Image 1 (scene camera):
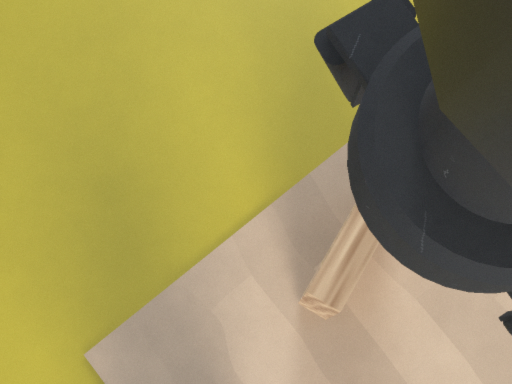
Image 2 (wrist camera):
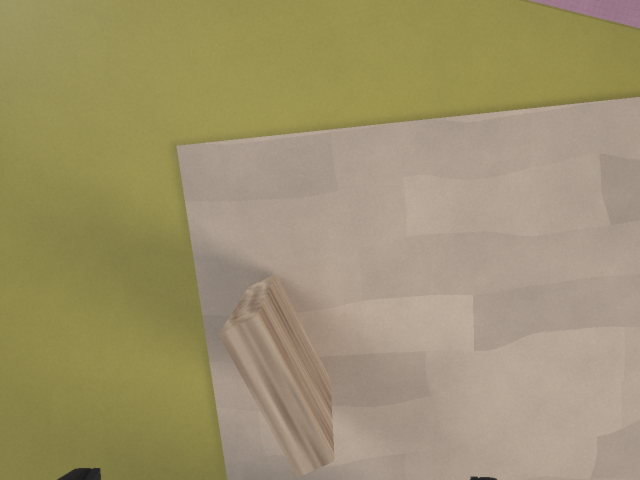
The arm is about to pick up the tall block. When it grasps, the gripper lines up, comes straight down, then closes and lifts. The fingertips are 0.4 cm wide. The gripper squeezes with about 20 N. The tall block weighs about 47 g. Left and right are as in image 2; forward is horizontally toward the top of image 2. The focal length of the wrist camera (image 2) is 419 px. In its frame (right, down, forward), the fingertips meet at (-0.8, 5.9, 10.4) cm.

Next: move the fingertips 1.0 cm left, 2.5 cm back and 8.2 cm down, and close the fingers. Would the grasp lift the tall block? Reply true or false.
true

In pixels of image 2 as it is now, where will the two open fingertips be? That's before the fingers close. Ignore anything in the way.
(176, 395) and (378, 400)

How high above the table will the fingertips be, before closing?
4.6 cm
